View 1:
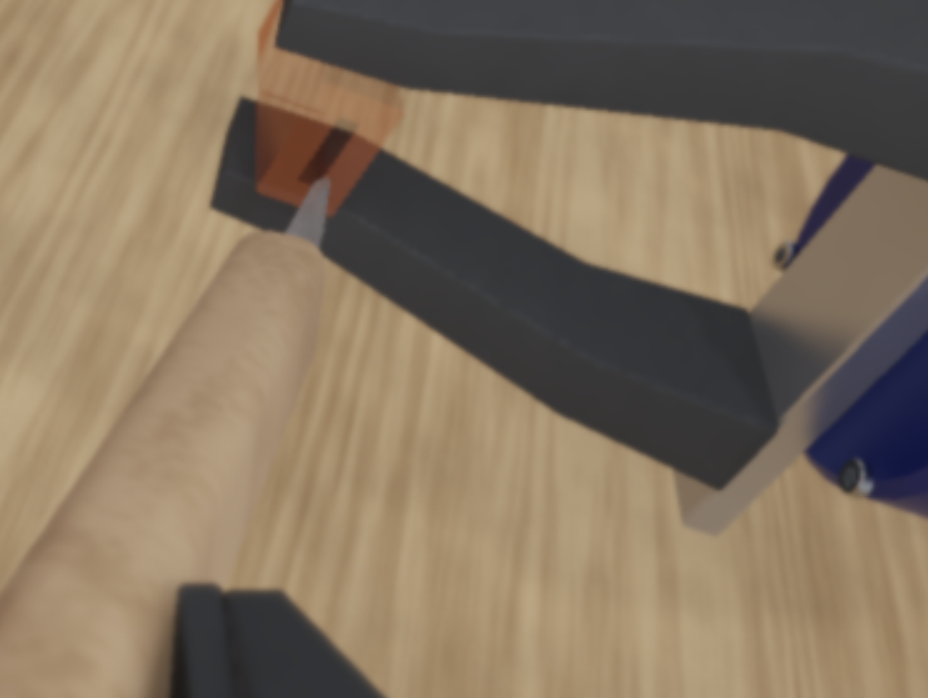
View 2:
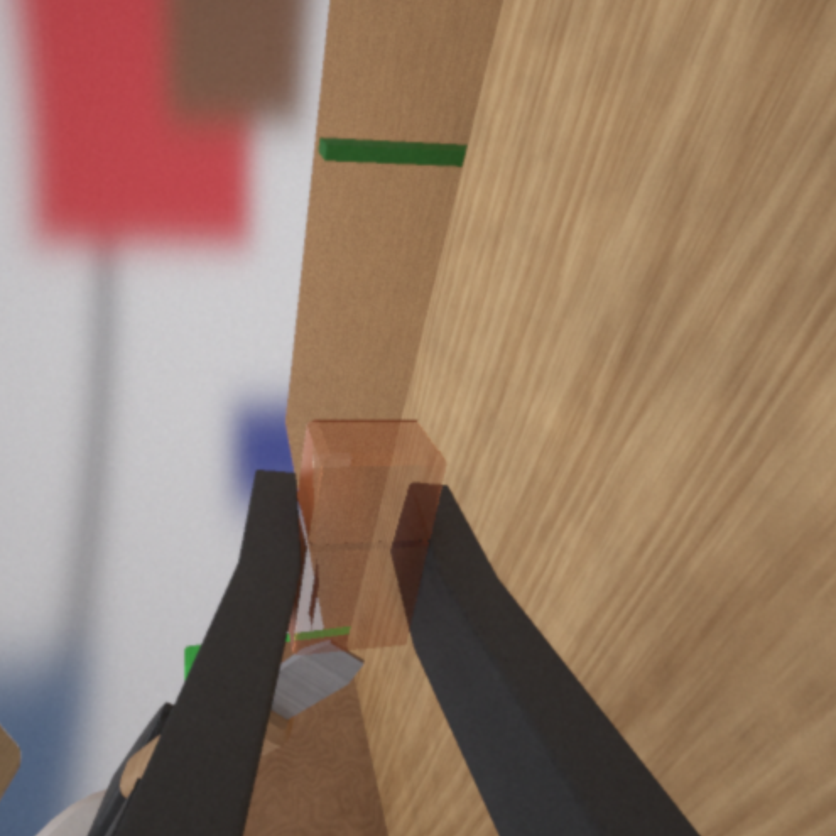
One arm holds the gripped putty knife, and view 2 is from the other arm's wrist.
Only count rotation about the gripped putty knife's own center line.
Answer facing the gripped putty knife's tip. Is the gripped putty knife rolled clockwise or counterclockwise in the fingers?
counterclockwise
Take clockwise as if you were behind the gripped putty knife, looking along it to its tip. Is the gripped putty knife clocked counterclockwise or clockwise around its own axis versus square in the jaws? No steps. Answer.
clockwise
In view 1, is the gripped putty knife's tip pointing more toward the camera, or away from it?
away
